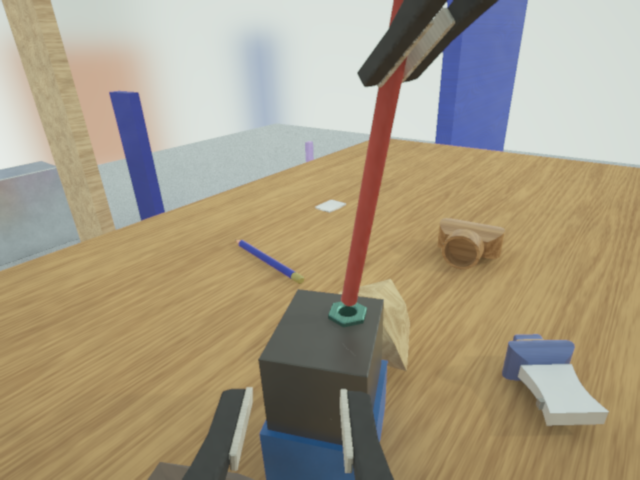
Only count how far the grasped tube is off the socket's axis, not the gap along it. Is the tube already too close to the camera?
Yes
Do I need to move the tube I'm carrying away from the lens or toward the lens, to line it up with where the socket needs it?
I need to move it away from the lens.
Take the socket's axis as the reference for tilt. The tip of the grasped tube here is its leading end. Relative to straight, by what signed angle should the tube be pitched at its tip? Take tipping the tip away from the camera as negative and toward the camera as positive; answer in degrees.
+8°
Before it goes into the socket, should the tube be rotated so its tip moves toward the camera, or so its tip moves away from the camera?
It should be rotated so its tip moves toward the camera.
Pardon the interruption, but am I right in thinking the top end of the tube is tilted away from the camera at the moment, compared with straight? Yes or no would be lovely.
No
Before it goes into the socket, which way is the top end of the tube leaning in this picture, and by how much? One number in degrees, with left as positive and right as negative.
-8°
